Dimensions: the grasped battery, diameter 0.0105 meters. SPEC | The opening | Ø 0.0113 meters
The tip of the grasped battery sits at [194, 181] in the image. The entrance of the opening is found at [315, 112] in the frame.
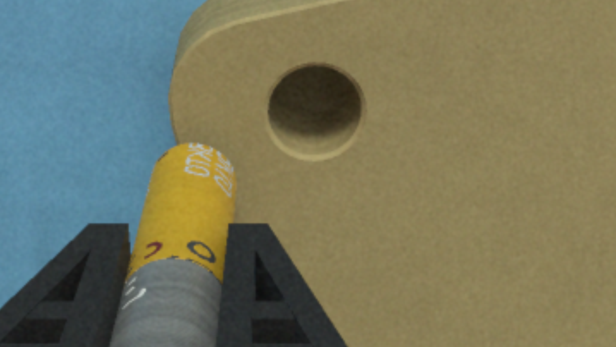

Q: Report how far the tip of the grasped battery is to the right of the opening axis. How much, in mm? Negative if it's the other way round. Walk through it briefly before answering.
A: Tip at [194, 181], opening at [315, 112]
Gap along the axis ≈ 1.6 mm
Pushed straight in, it lands at [194, 176]
Its miss has a component of 121.9 px to the left
Scale that way ≈ 8.2 px/mm
Offset = 121.9 / 8.2 = 14.9 mm
So: -14.9

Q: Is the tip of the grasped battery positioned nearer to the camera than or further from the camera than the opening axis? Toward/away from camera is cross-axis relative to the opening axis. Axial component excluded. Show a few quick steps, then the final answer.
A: Tip at [194, 181], opening at [315, 112]
Gap along the axis ≈ 1.6 mm
Pushed straight in, it lands at [194, 176]
Its miss has a component of 60.9 px further from the camera
Scale that way ≈ 7.68 px/mm
Offset = 60.9 / 7.68 = 7.9 mm
So: Further

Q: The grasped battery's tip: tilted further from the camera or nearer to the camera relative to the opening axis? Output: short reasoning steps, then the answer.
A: If it were straight, the grasped battery would be seen about 24° from end-on
It's seen about 26° from end-on
Its tail end leans 26 - 24 = 2° further from the camera, so its tip points nearer to the camera
So: Nearer

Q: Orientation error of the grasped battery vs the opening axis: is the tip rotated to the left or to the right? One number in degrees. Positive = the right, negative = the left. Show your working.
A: Tip at [194, 181]
30 mm back along its center line: [172, 314]
If it were straight, that would be at [181, 305]
The difference has a component of 10.1 px to the left
At about 10.18 px/mm, that's 10.1 / 10.18 = 1.0 mm
Its tail end leans asin(1.0 / 30) = 2° that way, so its tip points to the right
So: 2

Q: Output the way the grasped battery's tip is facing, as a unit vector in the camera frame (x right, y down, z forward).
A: [0.00, -0.52, 0.85]

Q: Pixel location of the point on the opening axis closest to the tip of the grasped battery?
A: [315, 117]

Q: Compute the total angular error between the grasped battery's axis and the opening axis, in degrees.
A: 3
